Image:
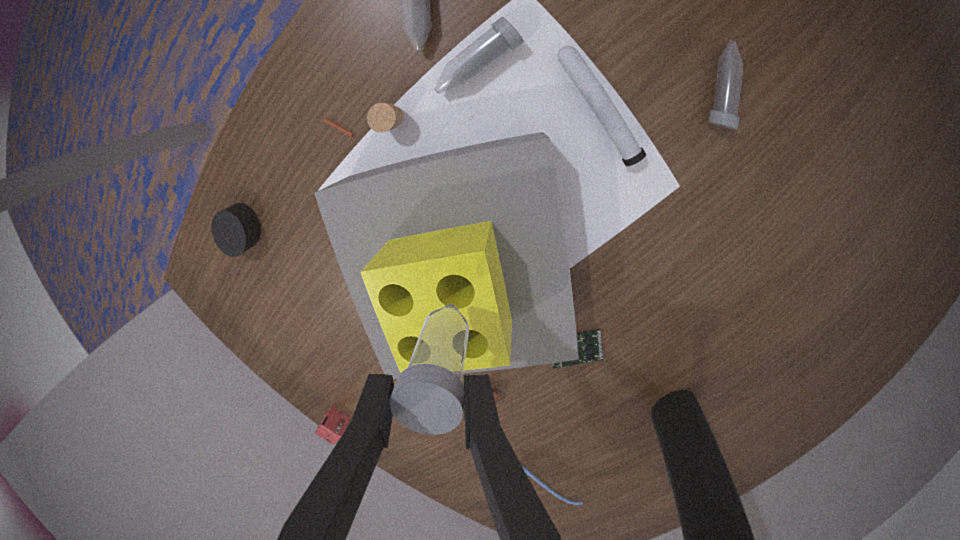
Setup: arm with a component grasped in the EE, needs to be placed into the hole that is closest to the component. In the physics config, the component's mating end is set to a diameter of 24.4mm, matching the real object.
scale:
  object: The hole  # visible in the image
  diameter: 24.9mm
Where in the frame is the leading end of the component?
(451, 308)
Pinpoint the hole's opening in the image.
(455, 292)
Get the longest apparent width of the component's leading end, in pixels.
10 px
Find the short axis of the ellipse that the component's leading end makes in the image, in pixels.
9 px
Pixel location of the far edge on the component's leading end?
(450, 313)
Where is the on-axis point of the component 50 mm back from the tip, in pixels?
(438, 359)
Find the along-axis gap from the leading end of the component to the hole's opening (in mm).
21 mm
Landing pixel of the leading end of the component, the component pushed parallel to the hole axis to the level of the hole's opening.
(456, 291)
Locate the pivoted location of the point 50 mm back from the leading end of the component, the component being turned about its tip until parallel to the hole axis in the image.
(434, 363)
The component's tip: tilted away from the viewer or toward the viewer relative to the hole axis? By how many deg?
away, 3°
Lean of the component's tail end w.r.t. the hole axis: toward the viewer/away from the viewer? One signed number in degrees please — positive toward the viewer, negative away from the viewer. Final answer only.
3
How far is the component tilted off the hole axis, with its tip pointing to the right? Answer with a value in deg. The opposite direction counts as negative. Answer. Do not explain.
-1
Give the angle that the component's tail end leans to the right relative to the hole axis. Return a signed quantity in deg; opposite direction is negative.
1
